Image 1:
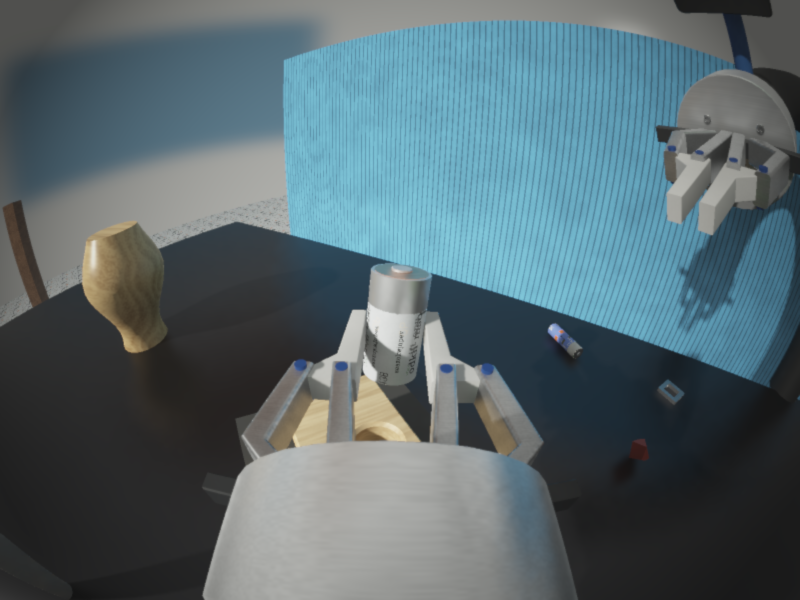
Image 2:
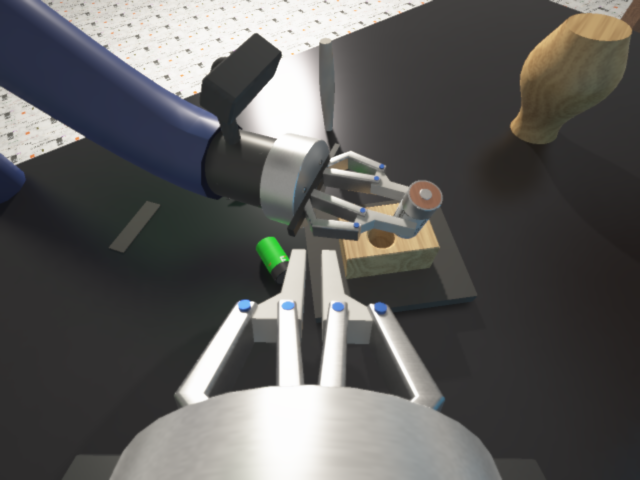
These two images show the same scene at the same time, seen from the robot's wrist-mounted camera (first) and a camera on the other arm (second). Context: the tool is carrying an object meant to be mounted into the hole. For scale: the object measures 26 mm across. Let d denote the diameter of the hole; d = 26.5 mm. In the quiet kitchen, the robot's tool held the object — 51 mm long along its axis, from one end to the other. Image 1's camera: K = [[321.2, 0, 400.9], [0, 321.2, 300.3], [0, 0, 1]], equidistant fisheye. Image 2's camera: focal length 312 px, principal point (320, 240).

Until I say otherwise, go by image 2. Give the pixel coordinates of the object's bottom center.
(404, 225)

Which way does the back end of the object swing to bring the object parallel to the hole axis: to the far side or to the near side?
far side

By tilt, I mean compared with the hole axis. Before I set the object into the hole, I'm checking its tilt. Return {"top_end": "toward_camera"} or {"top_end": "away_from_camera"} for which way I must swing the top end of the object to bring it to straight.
{"top_end": "away_from_camera"}

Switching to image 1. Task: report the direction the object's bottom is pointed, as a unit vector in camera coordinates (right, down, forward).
[-0.12, 0.93, 0.34]

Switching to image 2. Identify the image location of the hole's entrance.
(381, 236)

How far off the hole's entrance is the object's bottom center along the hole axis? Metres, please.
0.0355 m

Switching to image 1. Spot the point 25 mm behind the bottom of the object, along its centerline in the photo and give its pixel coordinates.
(395, 324)

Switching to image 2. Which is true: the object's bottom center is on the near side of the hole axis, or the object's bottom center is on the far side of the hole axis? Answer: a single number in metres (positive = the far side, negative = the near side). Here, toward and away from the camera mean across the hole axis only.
-0.0073

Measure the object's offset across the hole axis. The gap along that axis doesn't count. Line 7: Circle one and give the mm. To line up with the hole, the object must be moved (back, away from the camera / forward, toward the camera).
Back, away from the camera, 7.3 mm

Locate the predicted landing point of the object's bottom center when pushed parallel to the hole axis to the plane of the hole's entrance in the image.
(398, 246)

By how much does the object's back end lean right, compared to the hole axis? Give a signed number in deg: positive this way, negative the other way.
9

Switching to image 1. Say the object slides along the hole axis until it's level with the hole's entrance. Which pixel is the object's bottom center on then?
(389, 417)

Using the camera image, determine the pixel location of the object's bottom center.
(389, 370)

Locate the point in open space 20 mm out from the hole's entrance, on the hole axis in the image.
(376, 419)

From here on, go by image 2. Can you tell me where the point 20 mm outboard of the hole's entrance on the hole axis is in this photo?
(384, 224)

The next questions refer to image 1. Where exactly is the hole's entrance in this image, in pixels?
(377, 443)

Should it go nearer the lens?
Yes

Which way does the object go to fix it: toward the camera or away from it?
Toward the camera, 18.2 mm.

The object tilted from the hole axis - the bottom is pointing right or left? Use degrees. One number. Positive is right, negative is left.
-5

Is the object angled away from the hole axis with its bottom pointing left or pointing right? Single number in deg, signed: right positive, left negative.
-5
